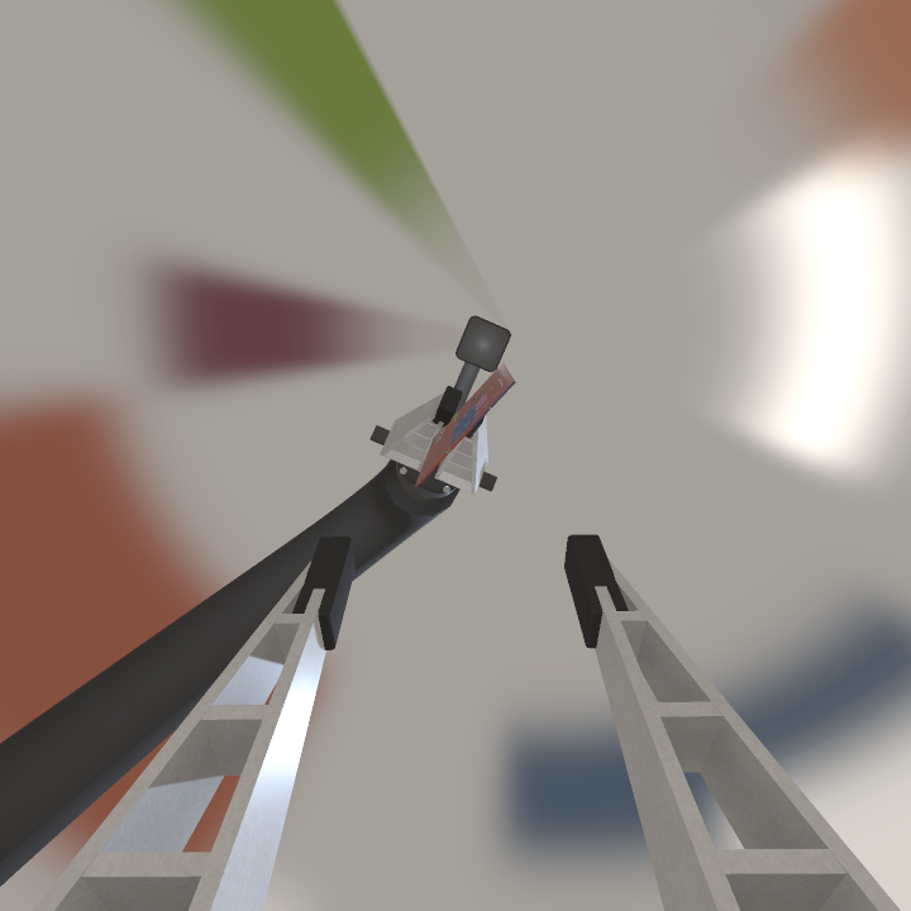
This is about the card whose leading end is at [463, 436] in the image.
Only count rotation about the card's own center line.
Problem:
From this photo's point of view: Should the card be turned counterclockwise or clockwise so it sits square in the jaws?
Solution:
Counterclockwise

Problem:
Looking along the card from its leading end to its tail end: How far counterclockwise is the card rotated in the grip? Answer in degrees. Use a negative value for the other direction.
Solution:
-18.8

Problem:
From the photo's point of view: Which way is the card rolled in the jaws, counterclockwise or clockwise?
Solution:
Clockwise
